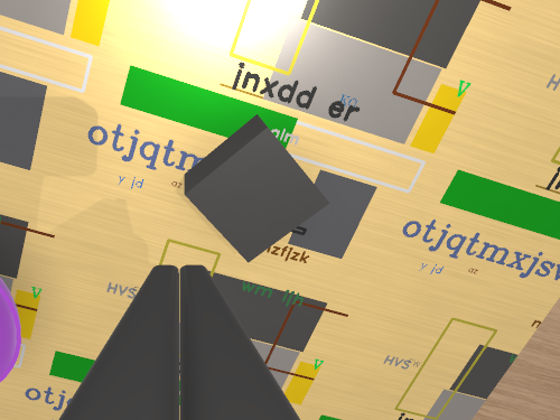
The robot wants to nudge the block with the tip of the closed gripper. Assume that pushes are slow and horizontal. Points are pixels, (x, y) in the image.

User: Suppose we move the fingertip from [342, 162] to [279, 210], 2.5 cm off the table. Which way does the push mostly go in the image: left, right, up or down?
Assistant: left

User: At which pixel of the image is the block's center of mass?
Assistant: [252, 187]

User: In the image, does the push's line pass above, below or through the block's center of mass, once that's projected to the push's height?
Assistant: Below it

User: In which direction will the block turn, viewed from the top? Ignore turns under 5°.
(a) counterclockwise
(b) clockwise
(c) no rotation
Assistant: b
